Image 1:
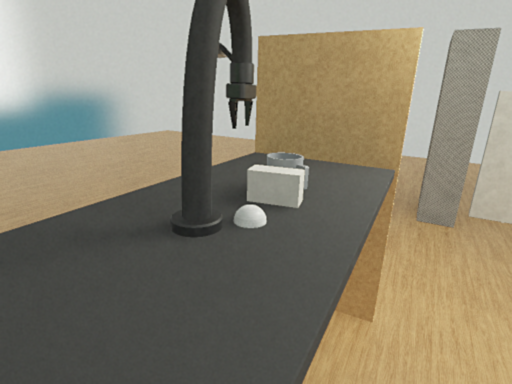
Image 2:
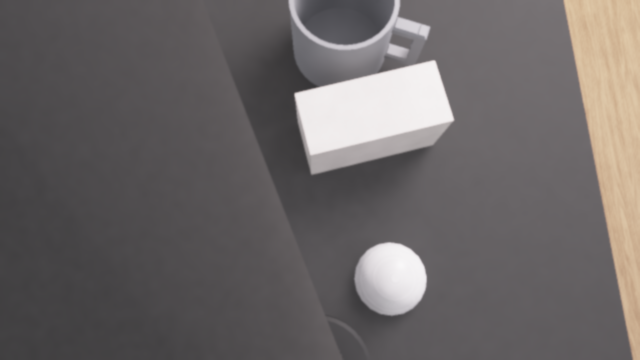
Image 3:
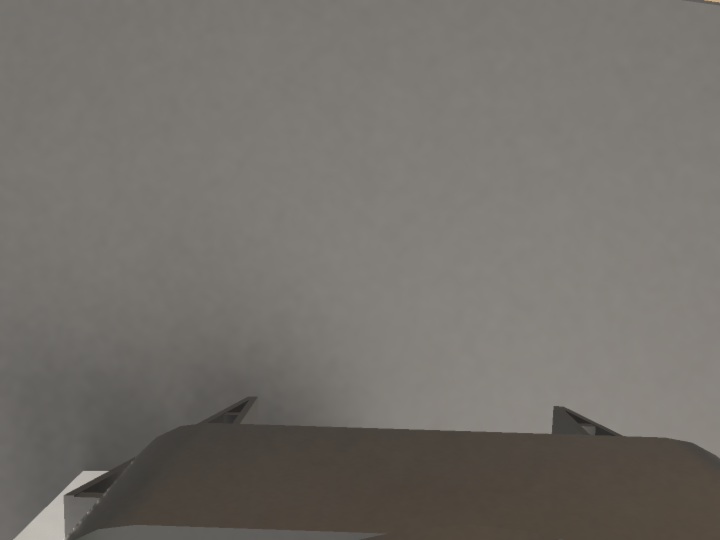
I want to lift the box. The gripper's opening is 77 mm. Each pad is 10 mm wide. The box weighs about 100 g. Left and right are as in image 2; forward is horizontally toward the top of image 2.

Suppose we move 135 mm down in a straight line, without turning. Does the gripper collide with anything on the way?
No
